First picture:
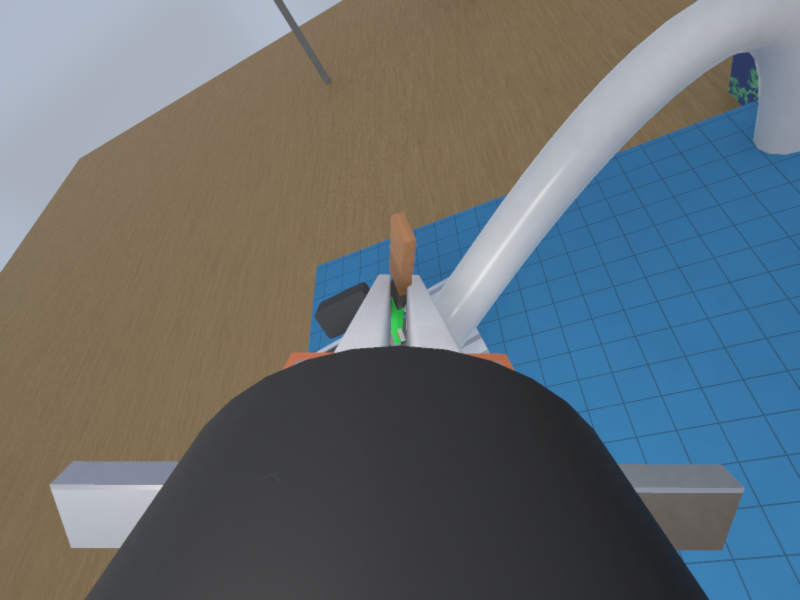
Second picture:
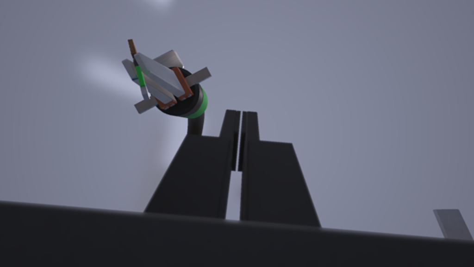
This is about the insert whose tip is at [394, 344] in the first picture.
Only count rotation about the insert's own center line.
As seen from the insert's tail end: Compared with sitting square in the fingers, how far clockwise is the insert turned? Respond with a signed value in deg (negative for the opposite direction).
-19
